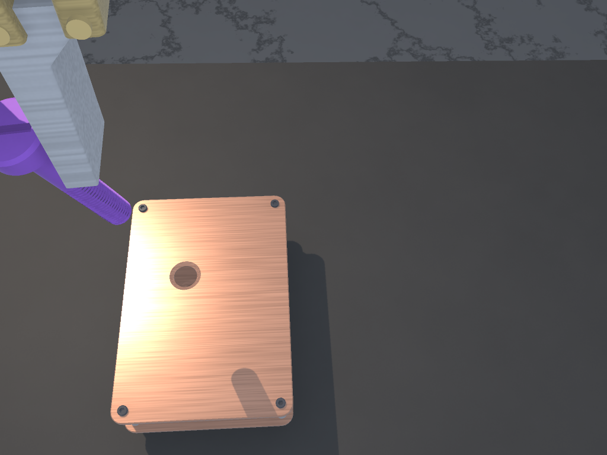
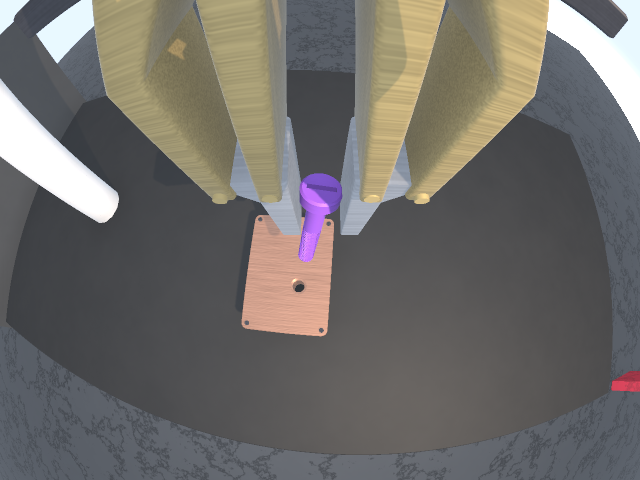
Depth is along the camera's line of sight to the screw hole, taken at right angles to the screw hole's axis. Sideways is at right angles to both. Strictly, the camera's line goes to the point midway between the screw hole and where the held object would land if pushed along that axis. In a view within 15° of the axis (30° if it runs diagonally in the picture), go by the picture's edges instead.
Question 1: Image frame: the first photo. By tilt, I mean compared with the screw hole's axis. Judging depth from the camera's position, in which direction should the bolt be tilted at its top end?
Away from the camera's position
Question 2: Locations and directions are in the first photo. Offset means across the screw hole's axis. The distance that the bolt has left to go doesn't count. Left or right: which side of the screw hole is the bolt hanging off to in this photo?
left
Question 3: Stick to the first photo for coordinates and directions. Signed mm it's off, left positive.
13.0 mm
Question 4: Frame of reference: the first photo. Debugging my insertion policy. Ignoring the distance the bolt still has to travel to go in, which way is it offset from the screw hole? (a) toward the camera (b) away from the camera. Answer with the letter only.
a
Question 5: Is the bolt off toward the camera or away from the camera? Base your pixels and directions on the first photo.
toward the camera
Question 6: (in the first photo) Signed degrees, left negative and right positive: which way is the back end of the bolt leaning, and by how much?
-12.1°
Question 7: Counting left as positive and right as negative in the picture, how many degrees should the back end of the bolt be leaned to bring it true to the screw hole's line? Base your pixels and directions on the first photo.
-12.1°
